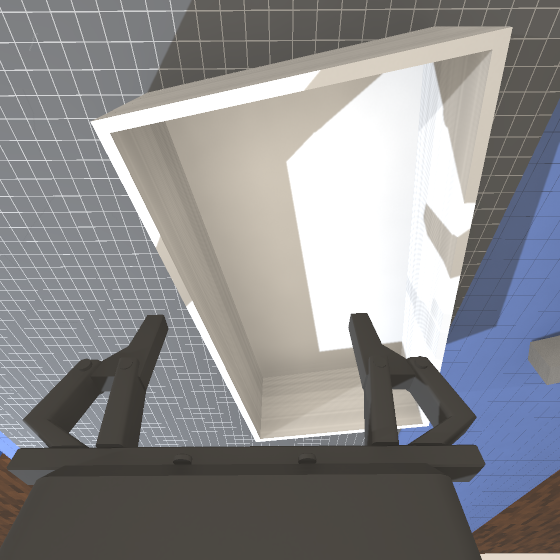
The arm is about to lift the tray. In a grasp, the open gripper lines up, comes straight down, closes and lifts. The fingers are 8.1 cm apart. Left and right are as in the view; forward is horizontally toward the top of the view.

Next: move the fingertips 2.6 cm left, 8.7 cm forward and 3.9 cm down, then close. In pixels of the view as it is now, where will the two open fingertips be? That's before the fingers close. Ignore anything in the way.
(72, 78) and (293, 76)

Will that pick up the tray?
No
